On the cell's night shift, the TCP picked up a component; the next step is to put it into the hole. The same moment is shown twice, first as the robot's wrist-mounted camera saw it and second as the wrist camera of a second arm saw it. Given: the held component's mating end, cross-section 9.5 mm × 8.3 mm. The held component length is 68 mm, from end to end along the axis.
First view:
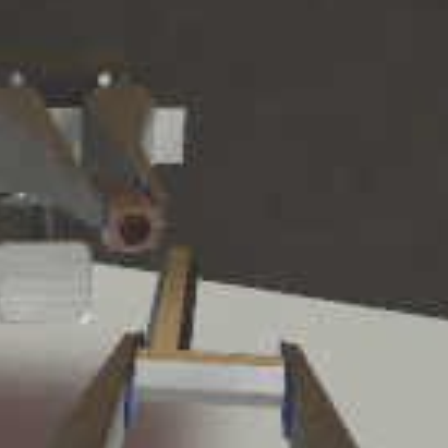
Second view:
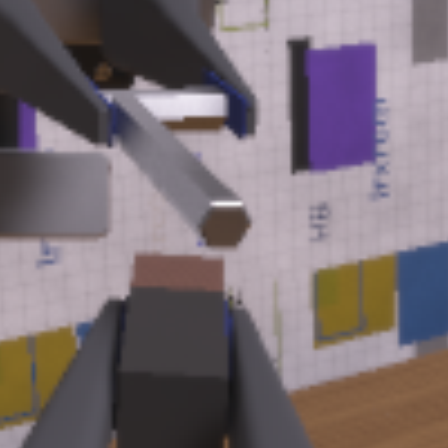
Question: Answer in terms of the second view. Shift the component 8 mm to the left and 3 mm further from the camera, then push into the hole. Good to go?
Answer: No. Tilt the component's back end 19.3° to the right and 2.8° further from the camera, pivoting on its tip. Then make that move, and guide it straight in.
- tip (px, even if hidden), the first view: (180, 262)
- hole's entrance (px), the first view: (135, 229)
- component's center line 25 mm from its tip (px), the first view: (174, 299)
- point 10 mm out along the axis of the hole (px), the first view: (144, 240)
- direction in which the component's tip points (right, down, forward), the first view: [0.08, -0.31, 0.95]
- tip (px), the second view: (226, 226)
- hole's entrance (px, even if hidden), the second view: (176, 290)
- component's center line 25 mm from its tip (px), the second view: (177, 174)
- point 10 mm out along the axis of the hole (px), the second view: (178, 264)
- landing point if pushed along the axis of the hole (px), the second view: (229, 270)
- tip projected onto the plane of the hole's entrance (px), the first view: (161, 241)
